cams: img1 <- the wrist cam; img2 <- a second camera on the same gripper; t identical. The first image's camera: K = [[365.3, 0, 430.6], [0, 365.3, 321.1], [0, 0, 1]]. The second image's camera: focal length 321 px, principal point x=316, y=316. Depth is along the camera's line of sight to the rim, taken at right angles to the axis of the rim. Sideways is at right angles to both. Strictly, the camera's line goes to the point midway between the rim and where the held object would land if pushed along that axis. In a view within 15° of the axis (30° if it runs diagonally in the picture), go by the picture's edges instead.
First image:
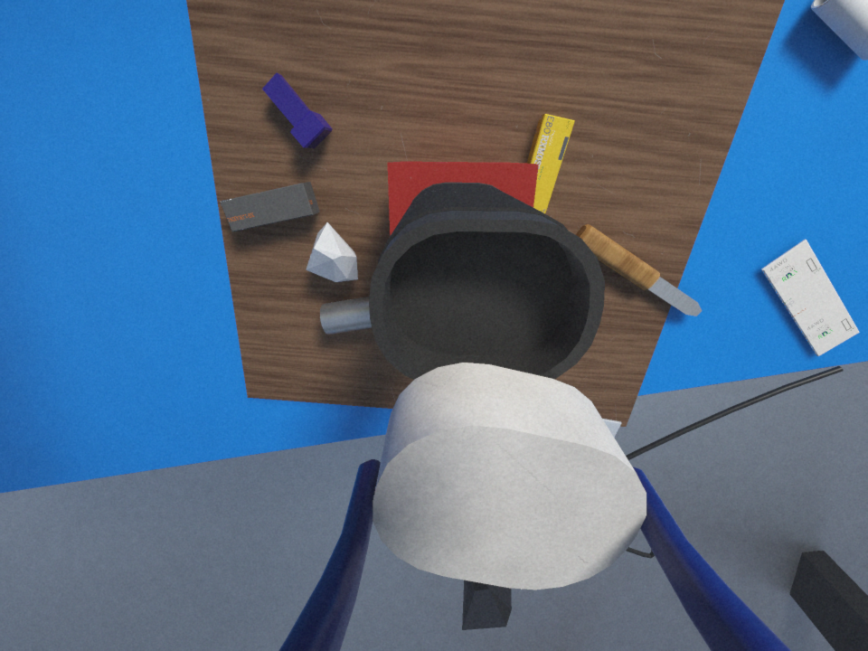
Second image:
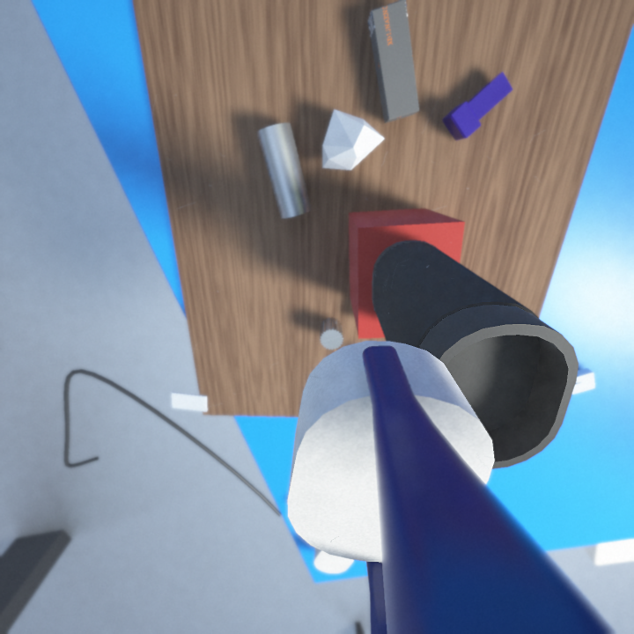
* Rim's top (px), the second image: x=497, y=405
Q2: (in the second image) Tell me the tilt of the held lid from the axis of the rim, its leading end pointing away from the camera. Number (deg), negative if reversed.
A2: 0
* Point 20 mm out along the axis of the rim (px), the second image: x=541, y=464
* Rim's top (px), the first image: x=485, y=312
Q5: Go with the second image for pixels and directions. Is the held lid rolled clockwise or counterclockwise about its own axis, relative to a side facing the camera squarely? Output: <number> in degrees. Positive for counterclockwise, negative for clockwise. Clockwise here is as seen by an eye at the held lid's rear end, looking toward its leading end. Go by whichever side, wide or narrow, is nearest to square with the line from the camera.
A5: -22
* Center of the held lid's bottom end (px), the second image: x=372, y=422
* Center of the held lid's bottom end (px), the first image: x=492, y=440
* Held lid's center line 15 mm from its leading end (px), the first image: x=502, y=489
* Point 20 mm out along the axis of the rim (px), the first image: x=498, y=359
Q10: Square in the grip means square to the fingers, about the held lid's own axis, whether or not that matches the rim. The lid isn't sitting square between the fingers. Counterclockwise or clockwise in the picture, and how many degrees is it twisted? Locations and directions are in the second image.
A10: Clockwise, 13°
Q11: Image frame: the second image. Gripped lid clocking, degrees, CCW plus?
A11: -13°
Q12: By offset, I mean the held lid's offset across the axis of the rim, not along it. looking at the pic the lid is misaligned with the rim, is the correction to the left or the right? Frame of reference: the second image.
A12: to the right
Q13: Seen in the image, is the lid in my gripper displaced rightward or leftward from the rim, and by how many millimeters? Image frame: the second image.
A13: Leftward, 33 mm
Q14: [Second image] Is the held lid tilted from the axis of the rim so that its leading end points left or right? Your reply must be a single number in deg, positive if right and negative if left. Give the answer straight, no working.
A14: 0
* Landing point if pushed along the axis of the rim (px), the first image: x=492, y=439
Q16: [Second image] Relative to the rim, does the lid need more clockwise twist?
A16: No.
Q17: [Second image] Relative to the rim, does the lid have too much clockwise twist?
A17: Yes.
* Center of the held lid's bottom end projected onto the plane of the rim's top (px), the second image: x=371, y=420
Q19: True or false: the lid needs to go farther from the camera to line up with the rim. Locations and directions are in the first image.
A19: False
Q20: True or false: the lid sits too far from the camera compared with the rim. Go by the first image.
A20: True
